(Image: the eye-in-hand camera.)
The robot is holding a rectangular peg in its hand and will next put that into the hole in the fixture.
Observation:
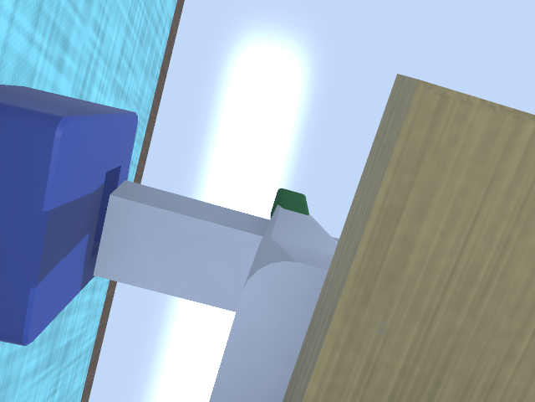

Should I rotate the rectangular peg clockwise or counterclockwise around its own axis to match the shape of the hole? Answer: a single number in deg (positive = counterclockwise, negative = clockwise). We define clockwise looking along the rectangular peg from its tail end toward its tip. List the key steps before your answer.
Across its tip, its midline runs from (101, 264) to (118, 187)
Matched to the hole, that would run from (100, 266) to (119, 185)
So it's rolled about 7° counterclockwise
Answer: -7
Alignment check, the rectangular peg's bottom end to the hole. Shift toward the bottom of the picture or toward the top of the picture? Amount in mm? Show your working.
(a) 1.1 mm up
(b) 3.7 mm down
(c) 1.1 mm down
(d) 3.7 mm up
Tip at (109, 226), hole at (106, 210)
Gap along the axis ≈ 2.2 mm
Pushed straight in, it lands at (100, 224)
Its miss has a component of 15.1 px toward the bottom of the picture
Scale that way ≈ 4.04 px/mm
Offset = 15.1 / 4.04 = 3.7 mm
Answer: d
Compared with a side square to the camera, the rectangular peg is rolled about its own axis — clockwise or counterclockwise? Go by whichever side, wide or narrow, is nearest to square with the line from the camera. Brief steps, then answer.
Across its tip, its midline runs from (101, 264) to (118, 187)
Square to the camera, that would run from (97, 268) to (122, 185)
So it's rolled about 24° counterclockwise
Answer: counterclockwise
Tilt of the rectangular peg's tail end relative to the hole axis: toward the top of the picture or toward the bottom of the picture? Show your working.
Tip at (109, 226)
30 mm back along its center line: (227, 257)
If it were straight, that would be at (228, 252)
The difference has a component of 5.8 px toward the bottom of the picture
At about 4.01 px/mm, that's 5.8 / 4.01 = 1.4 mm
Its tail end leans asin(1.4 / 30) = 3° that way, so its tip points toward the top of the picture
Answer: down
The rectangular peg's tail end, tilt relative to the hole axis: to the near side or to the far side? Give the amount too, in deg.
1° to the far side
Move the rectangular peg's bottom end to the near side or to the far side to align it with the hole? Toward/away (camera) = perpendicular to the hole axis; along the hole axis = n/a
far side
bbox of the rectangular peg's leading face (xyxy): [93, 180, 125, 275]
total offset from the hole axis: 4.3 mm
